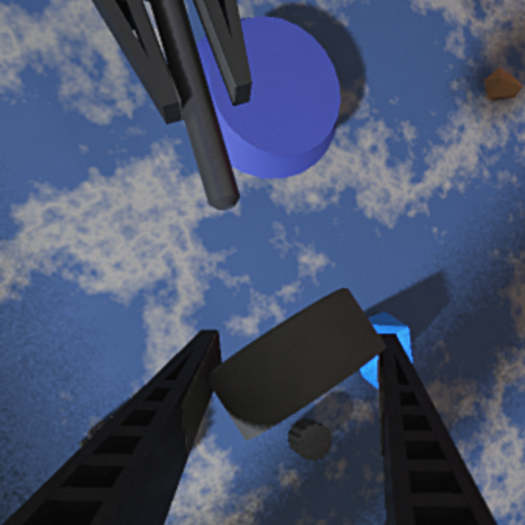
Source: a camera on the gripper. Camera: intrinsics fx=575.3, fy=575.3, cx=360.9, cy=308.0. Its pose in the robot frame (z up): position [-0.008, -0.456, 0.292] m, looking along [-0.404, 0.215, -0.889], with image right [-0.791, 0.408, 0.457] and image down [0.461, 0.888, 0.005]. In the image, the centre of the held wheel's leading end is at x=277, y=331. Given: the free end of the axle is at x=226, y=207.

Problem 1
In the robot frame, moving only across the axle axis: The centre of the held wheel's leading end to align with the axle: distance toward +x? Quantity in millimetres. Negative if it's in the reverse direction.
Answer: 3.2

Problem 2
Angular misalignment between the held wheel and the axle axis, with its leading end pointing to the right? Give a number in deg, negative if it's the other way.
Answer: -17

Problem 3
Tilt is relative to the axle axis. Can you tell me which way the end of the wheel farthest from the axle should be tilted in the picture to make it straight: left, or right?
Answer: Left

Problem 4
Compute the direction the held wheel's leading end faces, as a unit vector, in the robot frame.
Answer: [0.04, -0.96, -0.27]

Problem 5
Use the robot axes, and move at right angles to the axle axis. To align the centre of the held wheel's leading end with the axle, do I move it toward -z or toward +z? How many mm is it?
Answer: 1.6 mm -z

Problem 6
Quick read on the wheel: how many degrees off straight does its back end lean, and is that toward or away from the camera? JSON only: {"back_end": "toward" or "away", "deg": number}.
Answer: {"back_end": "toward", "deg": 5}

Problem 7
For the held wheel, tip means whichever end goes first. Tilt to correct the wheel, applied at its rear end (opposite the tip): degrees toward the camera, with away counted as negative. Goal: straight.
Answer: -5°

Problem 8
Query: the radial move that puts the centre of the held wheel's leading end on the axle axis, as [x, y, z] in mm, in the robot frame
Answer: [3.2, -0.5, -1.6]

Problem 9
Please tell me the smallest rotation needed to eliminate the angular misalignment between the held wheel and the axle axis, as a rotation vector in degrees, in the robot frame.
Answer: [-8, 4, -15]
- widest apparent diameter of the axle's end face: 18 px
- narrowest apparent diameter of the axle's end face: 4 px
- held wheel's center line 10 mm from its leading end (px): x=299, y=365
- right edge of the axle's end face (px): x=235, y=205
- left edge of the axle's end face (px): x=218, y=210
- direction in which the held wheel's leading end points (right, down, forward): [-0.55, -0.84, 0.02]

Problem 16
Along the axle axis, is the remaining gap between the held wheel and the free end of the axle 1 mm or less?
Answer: no
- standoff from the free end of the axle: 33.1 mm
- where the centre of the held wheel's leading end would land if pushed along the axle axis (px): x=240, y=203
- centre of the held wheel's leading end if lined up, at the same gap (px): x=263, y=335
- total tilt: 17°
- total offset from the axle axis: 3.6 mm
